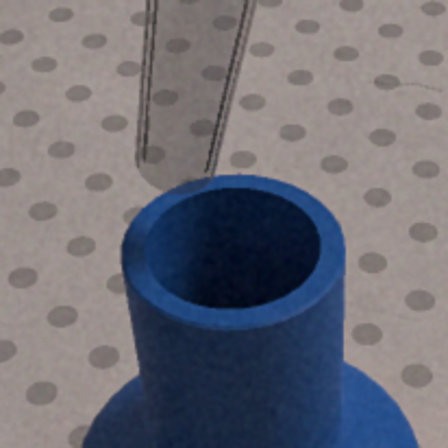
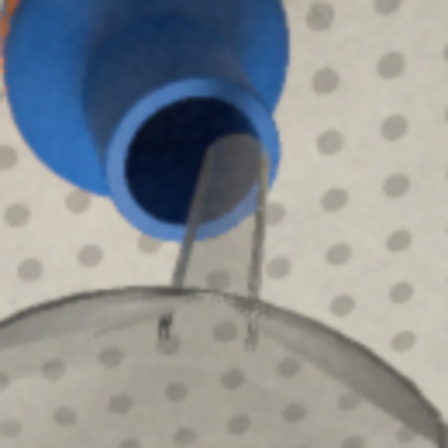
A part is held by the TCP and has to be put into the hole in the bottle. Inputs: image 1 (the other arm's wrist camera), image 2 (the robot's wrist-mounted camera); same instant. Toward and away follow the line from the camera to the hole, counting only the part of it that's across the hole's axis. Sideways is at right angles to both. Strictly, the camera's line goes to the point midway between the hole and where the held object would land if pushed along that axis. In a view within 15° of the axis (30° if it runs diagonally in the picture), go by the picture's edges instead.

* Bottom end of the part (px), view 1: (175, 160)
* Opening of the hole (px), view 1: (233, 246)
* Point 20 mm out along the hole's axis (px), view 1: (222, 105)
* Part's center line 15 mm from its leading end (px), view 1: (190, 67)
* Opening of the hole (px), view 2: (192, 163)
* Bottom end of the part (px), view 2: (237, 163)
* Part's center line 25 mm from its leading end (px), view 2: (221, 252)
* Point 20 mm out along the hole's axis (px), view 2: (219, 218)
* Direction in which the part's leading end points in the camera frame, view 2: [0.23, -0.62, 0.75]
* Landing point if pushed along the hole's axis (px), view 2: (220, 133)
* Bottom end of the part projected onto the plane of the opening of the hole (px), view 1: (184, 239)
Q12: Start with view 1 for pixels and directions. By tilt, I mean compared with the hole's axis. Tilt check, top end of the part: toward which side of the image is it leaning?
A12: Right
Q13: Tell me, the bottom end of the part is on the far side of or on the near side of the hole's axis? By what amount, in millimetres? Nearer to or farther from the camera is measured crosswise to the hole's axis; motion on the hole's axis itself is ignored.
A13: Far side, 2 mm
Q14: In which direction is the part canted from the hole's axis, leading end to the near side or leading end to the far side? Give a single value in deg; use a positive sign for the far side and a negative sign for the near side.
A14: 14
